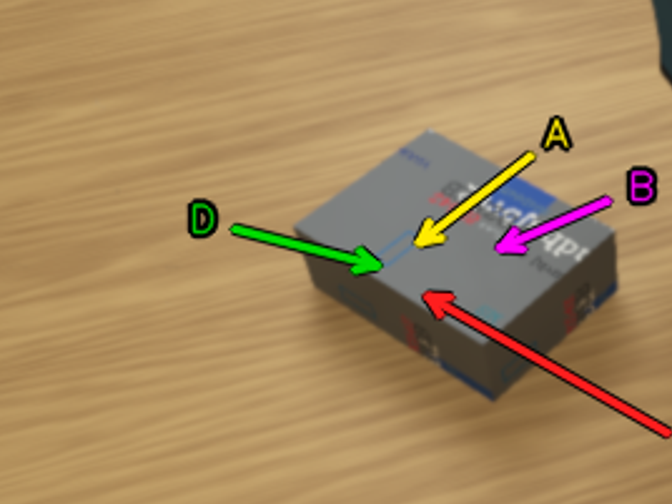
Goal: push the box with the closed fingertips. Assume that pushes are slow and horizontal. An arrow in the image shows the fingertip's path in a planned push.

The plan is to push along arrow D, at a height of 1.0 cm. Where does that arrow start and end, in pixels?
From (234, 229) to (376, 265)

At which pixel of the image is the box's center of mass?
(460, 259)

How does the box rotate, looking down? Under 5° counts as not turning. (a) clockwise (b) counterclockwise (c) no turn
b
